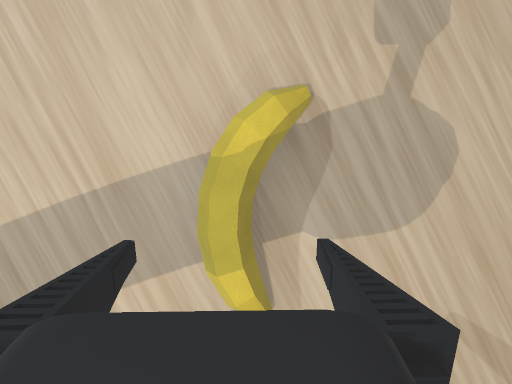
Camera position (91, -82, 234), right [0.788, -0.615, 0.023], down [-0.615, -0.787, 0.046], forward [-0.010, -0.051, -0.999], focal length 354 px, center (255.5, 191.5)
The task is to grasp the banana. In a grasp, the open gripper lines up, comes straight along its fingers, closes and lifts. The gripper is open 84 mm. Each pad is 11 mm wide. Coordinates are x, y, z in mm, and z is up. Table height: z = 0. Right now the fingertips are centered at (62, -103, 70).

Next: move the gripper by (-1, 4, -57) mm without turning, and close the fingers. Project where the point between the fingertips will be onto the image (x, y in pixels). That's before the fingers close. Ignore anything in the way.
(226, 226)

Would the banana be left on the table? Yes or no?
No

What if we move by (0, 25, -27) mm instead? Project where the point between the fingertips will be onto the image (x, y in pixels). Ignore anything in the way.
(200, 202)

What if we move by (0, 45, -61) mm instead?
(188, 174)

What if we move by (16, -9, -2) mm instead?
(265, 242)

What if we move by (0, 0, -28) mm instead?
(229, 239)

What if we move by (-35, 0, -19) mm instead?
(176, 283)

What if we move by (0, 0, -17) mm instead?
(228, 243)

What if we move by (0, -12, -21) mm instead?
(243, 259)
